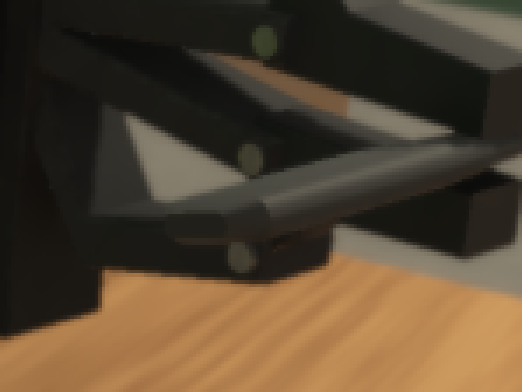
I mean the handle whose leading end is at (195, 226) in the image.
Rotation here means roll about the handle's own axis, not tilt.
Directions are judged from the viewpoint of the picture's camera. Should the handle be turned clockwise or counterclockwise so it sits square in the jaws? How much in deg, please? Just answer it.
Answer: Clockwise, 19°
